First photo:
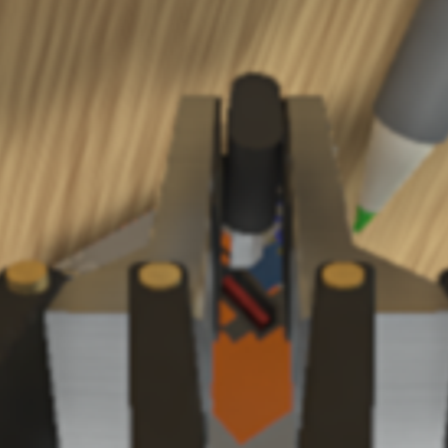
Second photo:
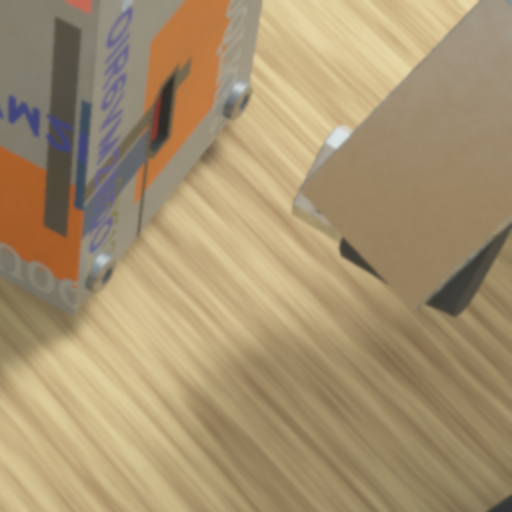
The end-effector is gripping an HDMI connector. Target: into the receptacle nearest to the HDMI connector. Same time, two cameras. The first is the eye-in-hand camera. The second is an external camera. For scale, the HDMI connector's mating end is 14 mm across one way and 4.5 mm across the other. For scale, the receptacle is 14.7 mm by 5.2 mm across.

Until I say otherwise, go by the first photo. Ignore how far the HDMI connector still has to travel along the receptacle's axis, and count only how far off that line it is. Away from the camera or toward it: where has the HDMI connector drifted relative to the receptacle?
Toward it
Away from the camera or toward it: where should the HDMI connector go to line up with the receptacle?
Away from it
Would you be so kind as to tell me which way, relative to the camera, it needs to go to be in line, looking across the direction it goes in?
Away from the camera
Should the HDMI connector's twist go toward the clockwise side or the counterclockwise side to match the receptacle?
counterclockwise
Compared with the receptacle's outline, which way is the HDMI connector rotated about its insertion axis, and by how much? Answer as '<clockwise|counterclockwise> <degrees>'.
clockwise 38
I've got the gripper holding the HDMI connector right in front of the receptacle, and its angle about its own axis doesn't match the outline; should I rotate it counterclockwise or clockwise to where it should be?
Rotate it 38° counterclockwise.
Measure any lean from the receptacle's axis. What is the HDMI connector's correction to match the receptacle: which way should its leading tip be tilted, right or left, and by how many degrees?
Right, 3 degrees
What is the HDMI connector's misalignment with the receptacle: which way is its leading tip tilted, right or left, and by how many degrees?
Left, 3 degrees
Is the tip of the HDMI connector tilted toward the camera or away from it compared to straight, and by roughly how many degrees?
Toward the camera, 3°
